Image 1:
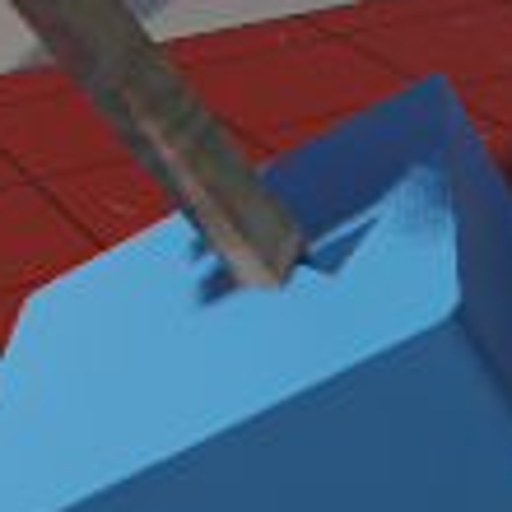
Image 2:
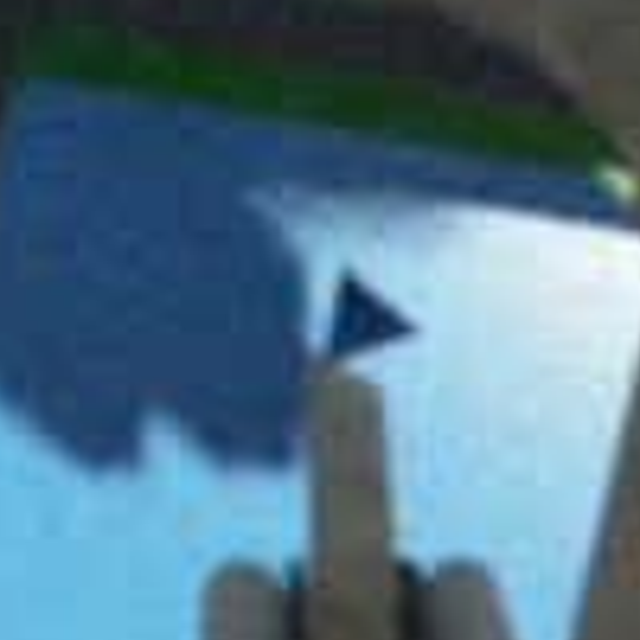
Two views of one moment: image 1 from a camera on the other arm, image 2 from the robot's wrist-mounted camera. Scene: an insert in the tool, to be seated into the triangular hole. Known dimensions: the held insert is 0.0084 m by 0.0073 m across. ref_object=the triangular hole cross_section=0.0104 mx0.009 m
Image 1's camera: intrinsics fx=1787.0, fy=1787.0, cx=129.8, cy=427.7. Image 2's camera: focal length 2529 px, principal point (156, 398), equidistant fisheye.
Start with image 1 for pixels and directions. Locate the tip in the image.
(275, 268)

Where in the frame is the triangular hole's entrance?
(335, 250)

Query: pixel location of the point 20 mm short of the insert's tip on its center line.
(149, 112)

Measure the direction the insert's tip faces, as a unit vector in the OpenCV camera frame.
[0.62, 0.71, 0.33]

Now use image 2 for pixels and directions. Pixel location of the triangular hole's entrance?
(362, 321)

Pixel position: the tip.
(330, 386)

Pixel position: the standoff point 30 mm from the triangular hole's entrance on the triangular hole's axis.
(379, 433)

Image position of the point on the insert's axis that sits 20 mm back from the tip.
(335, 483)

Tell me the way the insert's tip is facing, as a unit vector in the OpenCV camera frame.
[0.04, -0.42, 0.91]

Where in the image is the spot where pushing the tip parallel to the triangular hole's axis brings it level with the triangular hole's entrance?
(330, 384)

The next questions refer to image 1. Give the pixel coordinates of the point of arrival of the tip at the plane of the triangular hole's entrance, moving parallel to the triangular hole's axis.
(278, 273)

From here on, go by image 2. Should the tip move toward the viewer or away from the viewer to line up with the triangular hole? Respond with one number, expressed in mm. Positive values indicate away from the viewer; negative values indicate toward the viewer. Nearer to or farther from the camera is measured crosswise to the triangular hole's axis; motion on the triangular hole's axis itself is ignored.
-5.7

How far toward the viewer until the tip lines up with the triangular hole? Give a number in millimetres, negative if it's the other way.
5.7

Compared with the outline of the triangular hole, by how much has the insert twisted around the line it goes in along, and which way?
Anticlockwise, 10°.

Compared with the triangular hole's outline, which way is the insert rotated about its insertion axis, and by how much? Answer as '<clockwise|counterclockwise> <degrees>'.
counterclockwise 10

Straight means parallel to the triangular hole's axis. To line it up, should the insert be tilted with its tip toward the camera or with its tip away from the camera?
Tilt it 5° with its tip away from the camera.

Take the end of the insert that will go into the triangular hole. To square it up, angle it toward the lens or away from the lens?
Away from the lens

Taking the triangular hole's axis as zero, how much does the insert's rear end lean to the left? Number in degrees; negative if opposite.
1

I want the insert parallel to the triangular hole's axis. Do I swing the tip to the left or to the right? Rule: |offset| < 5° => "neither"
neither
